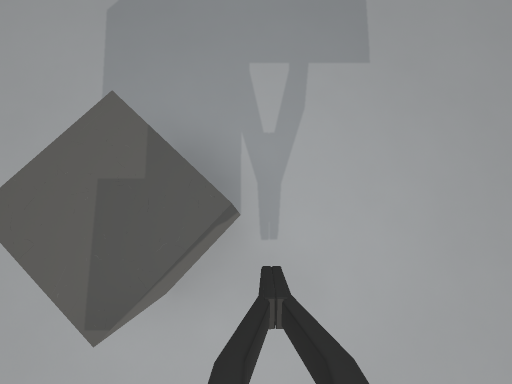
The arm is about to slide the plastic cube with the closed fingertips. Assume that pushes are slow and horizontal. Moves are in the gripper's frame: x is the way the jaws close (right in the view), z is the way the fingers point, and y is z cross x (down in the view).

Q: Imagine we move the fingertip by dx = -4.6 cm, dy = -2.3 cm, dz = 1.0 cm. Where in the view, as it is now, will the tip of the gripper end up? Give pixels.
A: [188, 232]

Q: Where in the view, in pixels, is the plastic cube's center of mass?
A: [145, 213]

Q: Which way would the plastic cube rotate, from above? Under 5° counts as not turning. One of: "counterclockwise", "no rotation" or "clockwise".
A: no rotation

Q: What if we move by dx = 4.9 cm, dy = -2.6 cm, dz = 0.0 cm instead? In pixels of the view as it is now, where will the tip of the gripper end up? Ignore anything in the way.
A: [366, 233]

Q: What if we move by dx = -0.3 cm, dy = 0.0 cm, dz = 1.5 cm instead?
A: [264, 264]

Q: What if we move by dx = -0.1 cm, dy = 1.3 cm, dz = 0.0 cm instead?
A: [269, 299]

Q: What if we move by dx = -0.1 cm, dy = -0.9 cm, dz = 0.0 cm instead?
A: [269, 264]
